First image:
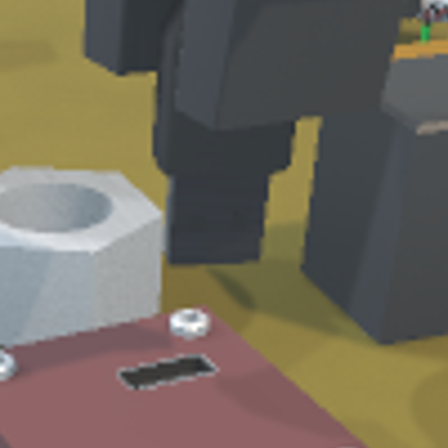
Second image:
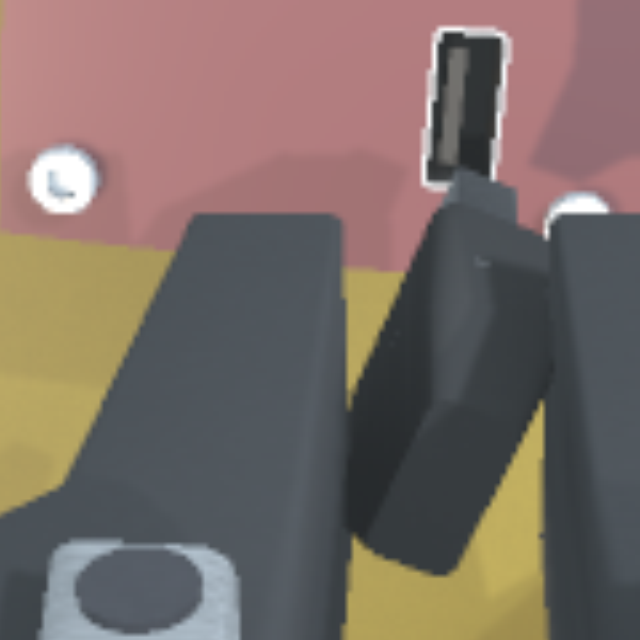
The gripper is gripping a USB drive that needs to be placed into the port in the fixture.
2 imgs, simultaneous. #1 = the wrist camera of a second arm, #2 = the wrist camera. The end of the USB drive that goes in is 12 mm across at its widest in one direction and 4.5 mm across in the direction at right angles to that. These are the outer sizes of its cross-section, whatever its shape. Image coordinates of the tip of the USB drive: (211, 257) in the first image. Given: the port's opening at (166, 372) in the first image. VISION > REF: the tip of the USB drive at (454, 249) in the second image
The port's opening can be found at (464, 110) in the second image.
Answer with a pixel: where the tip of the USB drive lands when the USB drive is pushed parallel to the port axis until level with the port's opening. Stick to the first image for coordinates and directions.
(202, 365)
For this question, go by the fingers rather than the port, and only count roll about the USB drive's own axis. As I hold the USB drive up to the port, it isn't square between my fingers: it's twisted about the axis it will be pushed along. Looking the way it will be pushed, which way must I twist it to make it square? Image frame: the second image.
Counterclockwise
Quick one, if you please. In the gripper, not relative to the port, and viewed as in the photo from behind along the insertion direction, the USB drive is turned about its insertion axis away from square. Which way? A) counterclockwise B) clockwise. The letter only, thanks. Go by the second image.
B
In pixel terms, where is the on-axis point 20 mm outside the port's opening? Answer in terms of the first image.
(175, 226)
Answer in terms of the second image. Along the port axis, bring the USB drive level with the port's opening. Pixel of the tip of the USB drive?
(452, 173)
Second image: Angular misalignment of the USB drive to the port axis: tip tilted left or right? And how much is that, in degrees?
right, 2 deg
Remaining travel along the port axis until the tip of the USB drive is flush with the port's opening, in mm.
15 mm
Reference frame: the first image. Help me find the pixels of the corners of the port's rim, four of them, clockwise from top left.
(117, 373), (198, 354), (216, 370), (133, 390)
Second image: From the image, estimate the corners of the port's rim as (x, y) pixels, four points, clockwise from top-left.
(439, 31), (505, 36), (489, 188), (425, 182)
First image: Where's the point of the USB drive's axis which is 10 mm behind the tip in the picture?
(218, 179)
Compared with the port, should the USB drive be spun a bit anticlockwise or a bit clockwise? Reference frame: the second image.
anticlockwise
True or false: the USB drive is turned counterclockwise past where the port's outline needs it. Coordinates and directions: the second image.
False
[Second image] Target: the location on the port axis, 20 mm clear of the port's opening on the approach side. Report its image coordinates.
(470, 206)
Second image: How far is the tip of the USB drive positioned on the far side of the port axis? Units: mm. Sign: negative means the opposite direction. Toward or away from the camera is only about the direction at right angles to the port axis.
5
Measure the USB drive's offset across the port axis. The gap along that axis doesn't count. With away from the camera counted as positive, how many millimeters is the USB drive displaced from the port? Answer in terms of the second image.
5 mm
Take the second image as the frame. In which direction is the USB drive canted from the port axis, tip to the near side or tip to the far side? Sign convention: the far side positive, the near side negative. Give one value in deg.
0
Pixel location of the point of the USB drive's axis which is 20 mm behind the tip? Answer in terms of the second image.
(448, 381)
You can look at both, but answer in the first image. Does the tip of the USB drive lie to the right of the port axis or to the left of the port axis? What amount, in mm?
right, 5 mm
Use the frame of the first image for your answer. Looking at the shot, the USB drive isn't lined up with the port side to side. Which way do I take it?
Left
